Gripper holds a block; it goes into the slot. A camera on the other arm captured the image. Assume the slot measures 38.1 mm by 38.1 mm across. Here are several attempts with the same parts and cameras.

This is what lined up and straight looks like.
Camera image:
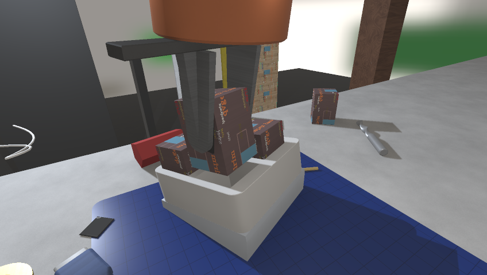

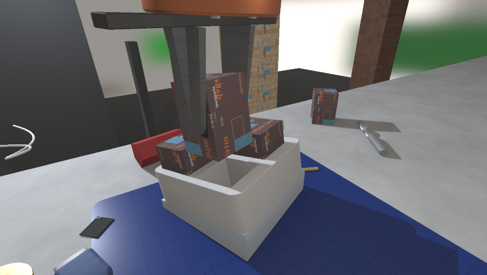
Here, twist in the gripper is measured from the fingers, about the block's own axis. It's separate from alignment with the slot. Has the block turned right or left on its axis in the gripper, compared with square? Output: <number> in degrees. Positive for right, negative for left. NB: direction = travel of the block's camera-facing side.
-4
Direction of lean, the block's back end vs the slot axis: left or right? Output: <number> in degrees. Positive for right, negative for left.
2

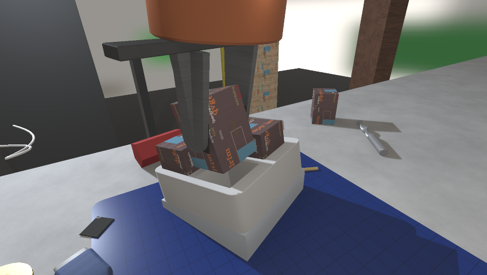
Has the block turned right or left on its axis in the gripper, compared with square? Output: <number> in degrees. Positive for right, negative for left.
-7
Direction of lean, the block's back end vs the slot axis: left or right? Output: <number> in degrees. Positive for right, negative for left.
-6

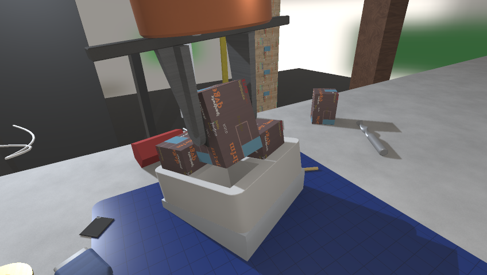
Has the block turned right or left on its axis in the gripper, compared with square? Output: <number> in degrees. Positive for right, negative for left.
6
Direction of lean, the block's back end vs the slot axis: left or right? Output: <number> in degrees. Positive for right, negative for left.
-5

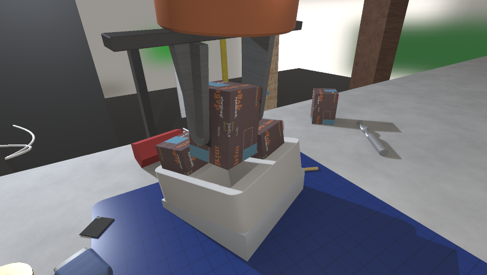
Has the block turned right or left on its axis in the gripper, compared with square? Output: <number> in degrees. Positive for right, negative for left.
13
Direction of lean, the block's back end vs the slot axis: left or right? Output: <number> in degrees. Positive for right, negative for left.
12

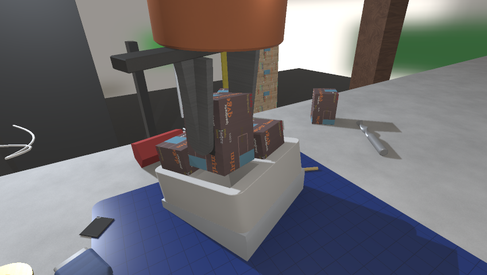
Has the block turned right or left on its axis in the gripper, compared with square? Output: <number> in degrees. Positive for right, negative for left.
0
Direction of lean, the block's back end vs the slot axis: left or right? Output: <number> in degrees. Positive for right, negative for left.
7

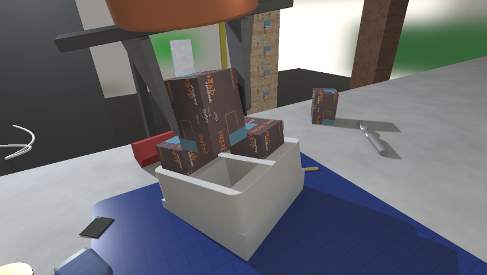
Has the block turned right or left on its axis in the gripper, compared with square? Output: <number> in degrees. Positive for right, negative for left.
28
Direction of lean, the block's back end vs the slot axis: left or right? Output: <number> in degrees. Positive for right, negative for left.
0

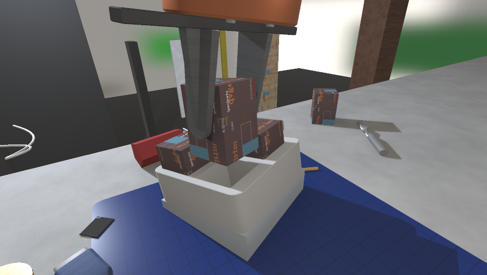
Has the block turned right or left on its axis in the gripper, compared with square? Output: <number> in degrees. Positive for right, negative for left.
5
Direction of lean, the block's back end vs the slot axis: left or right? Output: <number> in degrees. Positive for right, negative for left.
5
